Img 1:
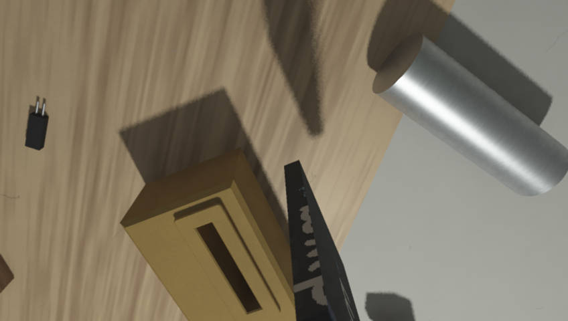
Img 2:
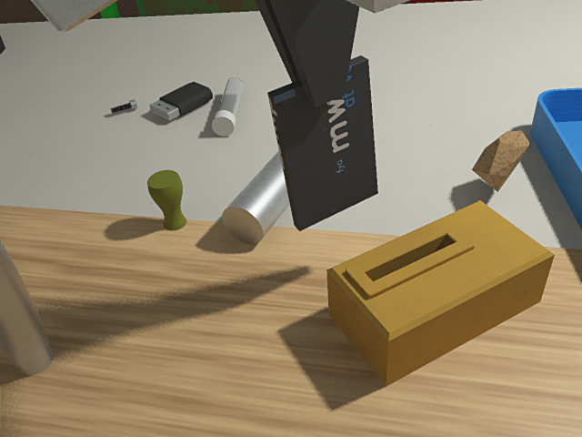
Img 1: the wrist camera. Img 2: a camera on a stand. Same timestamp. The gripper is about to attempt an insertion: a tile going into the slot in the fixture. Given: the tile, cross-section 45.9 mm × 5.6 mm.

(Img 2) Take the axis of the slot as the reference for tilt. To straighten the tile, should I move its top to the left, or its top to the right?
Top to the right

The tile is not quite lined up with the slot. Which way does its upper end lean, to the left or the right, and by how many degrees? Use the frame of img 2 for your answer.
To the left, 4°

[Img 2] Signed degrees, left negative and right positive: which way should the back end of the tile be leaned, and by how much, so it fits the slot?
+4°

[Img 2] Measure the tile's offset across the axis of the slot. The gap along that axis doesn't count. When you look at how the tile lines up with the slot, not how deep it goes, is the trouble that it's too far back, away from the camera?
Yes

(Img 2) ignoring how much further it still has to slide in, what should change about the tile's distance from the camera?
make it closer

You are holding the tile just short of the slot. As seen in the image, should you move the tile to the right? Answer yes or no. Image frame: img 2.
Yes

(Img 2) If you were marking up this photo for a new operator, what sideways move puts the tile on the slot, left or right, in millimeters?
Right, 36 mm

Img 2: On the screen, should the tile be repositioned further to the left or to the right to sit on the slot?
It should be repositioned further to the right.
